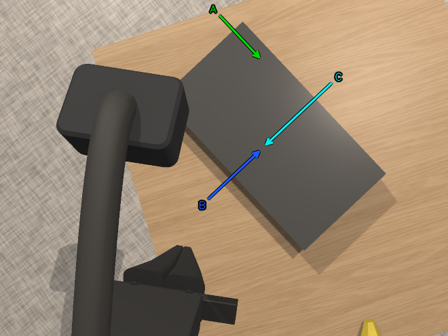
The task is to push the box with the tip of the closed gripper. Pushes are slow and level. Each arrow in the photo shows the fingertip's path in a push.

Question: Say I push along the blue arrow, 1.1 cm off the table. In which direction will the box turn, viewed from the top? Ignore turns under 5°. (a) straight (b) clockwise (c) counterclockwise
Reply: a
